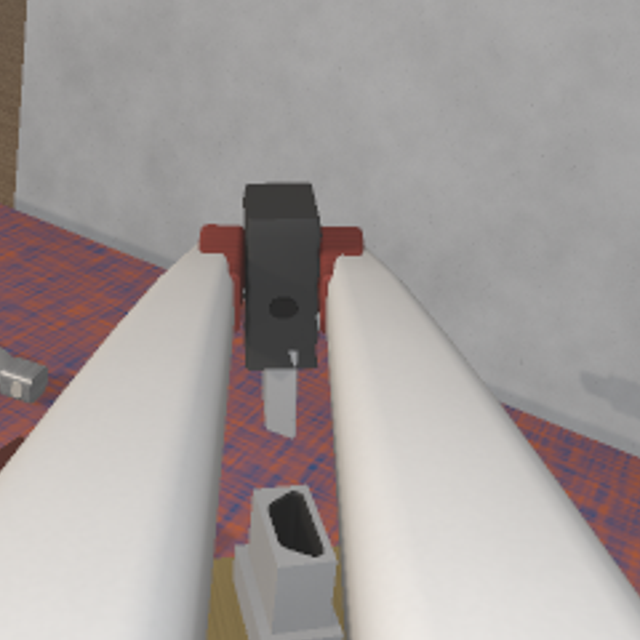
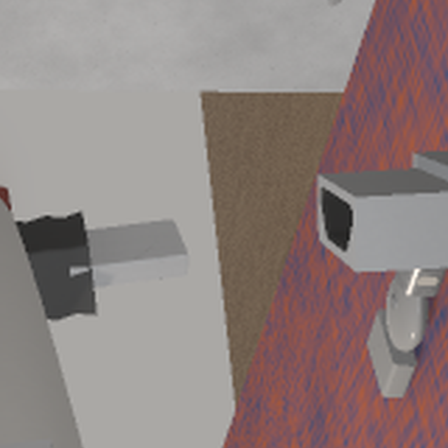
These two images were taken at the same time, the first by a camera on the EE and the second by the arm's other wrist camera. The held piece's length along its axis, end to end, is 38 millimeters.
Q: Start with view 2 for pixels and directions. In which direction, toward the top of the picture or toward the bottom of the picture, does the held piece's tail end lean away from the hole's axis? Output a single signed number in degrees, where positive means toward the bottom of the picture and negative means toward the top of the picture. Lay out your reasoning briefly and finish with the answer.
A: Leading end at (182, 249)
20 mm back along its center line: (43, 267)
If it were straight, that would be at (42, 257)
The difference has a component of 10.1 px toward the bottom of the picture
At about 6.93 px/mm, that's 10.1 / 6.93 = 1.5 mm
Its tail end leans asin(1.5 / 20) = 4° that way, so its leading end points toward the top of the picture
Final answer: 4
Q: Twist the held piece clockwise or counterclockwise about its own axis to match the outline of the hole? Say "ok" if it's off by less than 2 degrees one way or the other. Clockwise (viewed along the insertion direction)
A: counterclockwise
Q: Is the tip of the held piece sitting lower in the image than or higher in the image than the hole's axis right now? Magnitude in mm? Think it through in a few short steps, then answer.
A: Leading end at (182, 249), hole at (335, 220)
Gap along the axis ≈ 20.8 mm
Pushed straight in, it lands at (330, 241)
Its miss has a component of 21.1 px toward the bottom of the picture
Scale that way ≈ 7.16 px/mm
Offset = 21.1 / 7.16 = 2.9 mm
Final answer: 2.9 mm lower
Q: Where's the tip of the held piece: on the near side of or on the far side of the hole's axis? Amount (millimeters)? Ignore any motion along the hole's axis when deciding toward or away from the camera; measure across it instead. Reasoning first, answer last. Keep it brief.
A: View 2: leading end at (182, 249), hole at (335, 220)
View 1: leading end at (278, 413), hole at (293, 523)
Let g be the gap along the axis, d the offset away from view 2's camera, and s the offset downward in view 2
s ≈ 2.9 mm
In view 2 it looks 21.0 mm out along the axis: 0.97 g + 0.25 d = 21.0
In view 1 it looks -4.3 mm across the axis (right is positive): -0.52 d - 0.85 s = -4.3
Solving: g = 20.7 mm, d = 3.5 mm
Final answer: 3.5 mm to the far side
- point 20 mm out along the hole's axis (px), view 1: (303, 425)
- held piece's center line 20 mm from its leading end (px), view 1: (279, 307)
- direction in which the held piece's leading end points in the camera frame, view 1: [-0.01, 0.91, 0.40]
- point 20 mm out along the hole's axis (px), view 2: (189, 228)
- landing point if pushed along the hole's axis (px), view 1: (269, 514)
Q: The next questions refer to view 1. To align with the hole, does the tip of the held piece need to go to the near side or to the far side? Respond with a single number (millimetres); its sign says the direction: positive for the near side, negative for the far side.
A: 1.5
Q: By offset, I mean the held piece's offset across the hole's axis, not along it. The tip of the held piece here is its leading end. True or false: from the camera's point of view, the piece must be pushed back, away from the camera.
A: False
